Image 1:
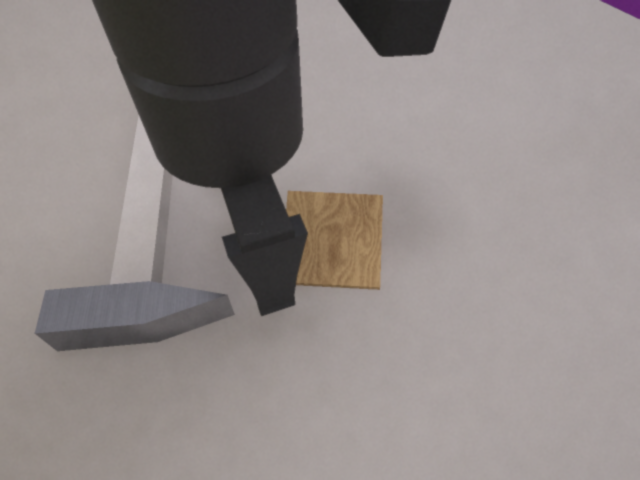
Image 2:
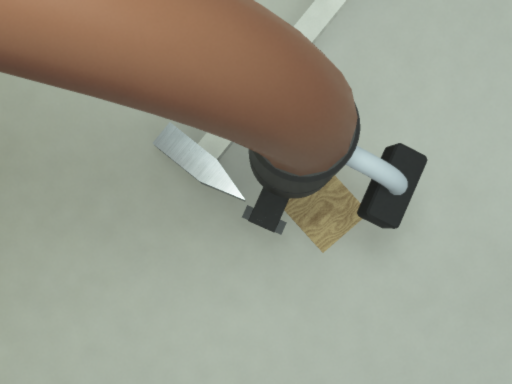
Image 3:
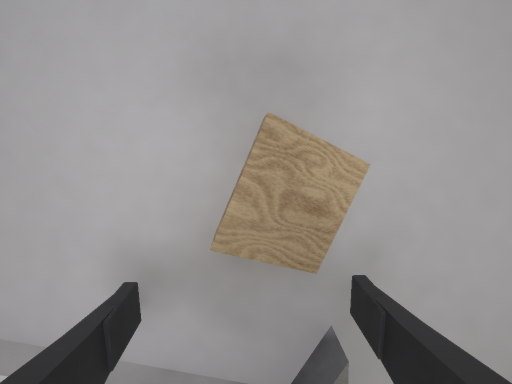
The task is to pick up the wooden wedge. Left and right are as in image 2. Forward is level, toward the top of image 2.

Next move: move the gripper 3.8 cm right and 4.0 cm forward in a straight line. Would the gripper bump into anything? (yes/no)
yes
